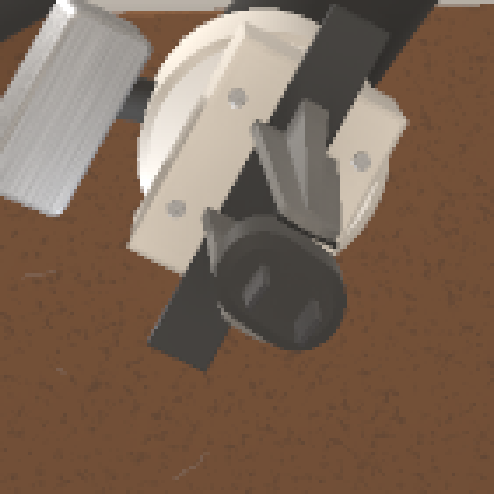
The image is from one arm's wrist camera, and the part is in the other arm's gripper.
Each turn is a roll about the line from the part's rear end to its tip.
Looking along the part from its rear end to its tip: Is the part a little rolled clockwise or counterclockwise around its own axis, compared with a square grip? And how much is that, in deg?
counterclockwise, 7°

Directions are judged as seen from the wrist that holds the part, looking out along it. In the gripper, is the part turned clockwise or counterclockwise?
counterclockwise

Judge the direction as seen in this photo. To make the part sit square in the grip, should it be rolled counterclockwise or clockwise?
counterclockwise
